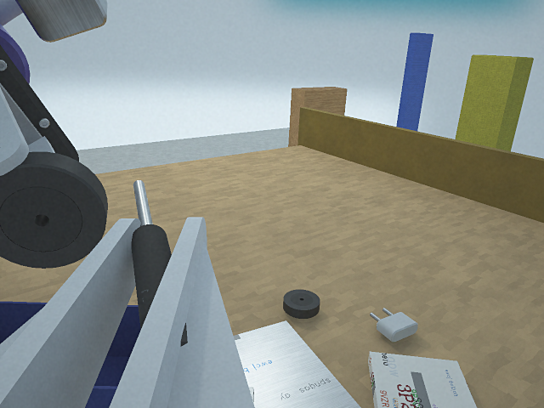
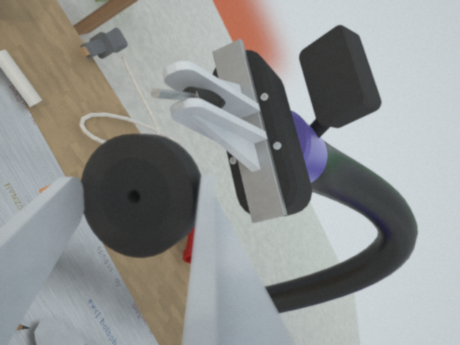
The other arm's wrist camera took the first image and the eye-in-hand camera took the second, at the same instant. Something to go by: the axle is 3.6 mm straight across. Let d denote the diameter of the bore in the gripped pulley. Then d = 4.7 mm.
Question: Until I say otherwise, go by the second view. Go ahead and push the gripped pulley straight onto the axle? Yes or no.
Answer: No. Swing the gripped pulley's rear end 4 degrees down in the image, pivoting on its leading end. Shift the gripped pulley 34 mm up in the image and 6 mm closer to the camera. Then guide it straight on.
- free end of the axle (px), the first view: [138, 184]
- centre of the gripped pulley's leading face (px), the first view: [41, 220]
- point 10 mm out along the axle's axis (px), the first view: [136, 173]
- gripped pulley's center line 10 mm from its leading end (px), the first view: [46, 206]
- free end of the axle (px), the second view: [155, 93]
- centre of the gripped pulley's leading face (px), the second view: [150, 191]
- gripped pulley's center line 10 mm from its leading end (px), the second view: [136, 195]
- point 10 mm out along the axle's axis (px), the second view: [141, 91]
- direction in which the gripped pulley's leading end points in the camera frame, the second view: [0.26, -0.09, 0.96]
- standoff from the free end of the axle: 6 mm
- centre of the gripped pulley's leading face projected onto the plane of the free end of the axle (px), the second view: [158, 188]
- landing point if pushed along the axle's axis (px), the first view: [39, 229]
